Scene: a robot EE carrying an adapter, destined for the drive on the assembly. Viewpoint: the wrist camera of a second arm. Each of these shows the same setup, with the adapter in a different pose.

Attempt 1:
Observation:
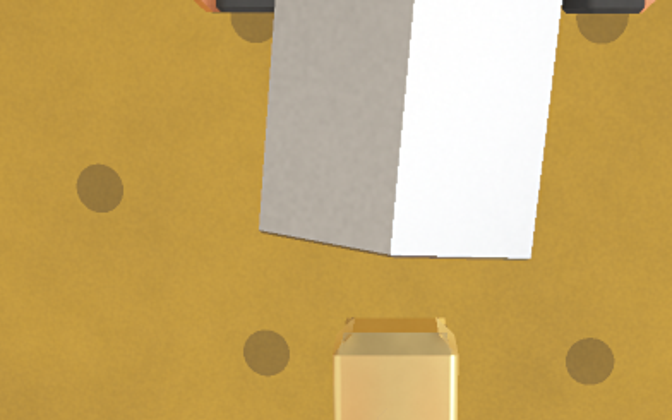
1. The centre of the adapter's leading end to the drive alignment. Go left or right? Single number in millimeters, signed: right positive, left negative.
0
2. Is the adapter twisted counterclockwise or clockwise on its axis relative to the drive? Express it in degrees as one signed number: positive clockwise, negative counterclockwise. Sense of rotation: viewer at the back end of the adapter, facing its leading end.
+3
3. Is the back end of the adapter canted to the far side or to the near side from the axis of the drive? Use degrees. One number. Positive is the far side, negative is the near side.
0
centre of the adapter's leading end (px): (397, 237)

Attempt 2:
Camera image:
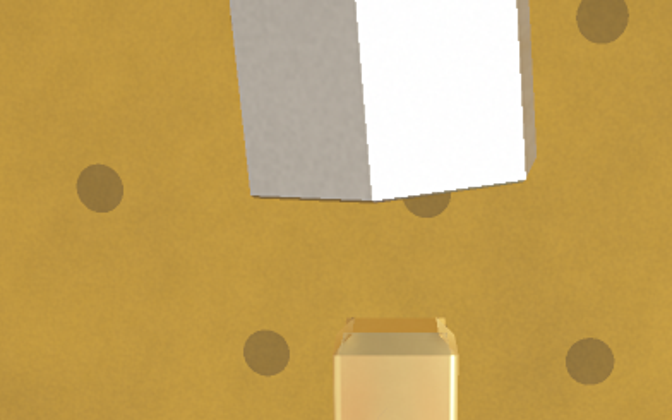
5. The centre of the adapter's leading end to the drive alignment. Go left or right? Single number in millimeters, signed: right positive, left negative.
0
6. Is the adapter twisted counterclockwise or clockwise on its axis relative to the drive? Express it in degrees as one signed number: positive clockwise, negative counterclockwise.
+9
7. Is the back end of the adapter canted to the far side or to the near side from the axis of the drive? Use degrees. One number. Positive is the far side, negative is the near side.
-3
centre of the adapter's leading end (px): (398, 178)

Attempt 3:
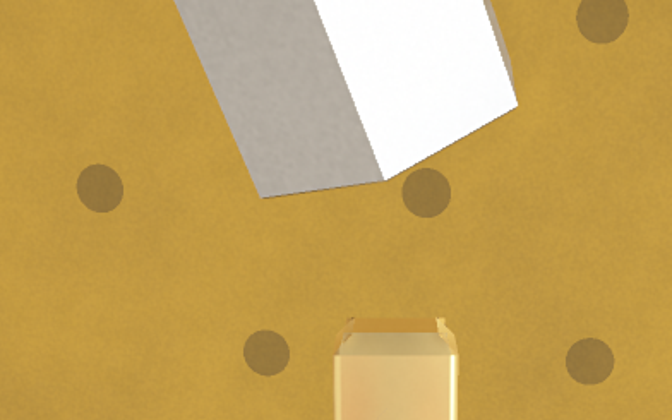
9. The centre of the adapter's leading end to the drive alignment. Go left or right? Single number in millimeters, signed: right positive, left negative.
+1
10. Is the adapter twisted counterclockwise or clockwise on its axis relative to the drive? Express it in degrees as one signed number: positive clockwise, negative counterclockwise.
+4
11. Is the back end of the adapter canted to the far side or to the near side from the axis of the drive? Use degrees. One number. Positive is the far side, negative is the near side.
-14
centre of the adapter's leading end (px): (389, 129)
